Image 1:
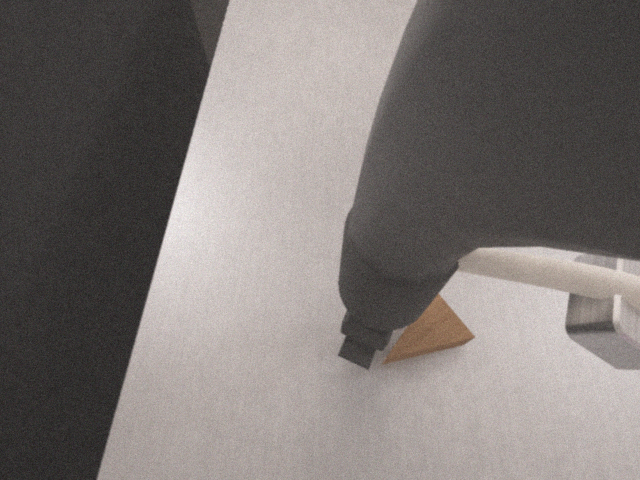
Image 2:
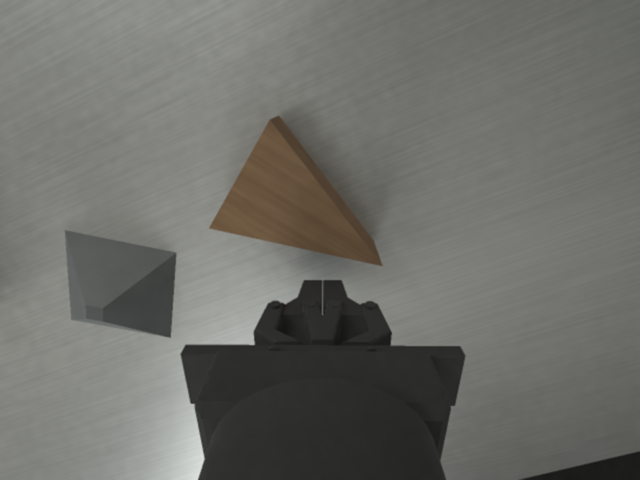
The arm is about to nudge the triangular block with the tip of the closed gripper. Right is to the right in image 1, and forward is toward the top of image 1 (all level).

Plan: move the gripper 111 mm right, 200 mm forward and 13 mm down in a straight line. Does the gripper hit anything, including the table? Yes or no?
Yes
